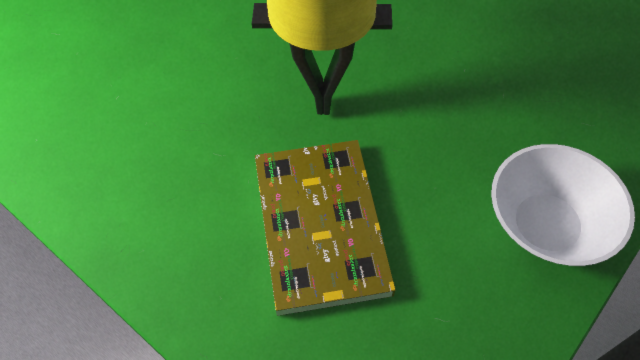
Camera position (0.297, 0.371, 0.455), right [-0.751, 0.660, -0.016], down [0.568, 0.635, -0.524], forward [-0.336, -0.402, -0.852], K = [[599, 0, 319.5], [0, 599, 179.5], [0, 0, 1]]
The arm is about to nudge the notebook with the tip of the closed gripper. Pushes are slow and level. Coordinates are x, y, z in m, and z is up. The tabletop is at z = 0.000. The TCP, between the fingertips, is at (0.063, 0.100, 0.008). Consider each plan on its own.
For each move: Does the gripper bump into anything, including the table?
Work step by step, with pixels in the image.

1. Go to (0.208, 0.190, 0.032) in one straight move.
Path of the gripper's tip: (323, 104) to (260, 252)
Height above the table: 0.008 m to 0.032 m
Nothing is in the way.
Answer: No.

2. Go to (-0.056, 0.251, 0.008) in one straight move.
Path of the gripper's tip: (323, 104) to (531, 133)
Height above the table: 0.008 m to 0.008 m
Nothing is in the way.
Answer: No.

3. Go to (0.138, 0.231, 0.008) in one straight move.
Path of the gripper's tip: (323, 104) to (361, 246)
Height above the table: 0.008 m to 0.008 m
After 0.036 m, a finger hits the notebook at (337, 142).
Answer: Yes.

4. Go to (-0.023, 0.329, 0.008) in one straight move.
Path of the gripper's tip: (323, 104) to (580, 209)
Height above the table: 0.008 m to 0.008 m
After 0.159 m, a finger hits the bowl at (504, 161).
Answer: Yes.

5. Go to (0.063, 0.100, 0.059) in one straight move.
Path of the gripper's tip: (323, 104) to (323, 68)
Height above the table: 0.008 m to 0.059 m
Nothing is in the way.
Answer: No.
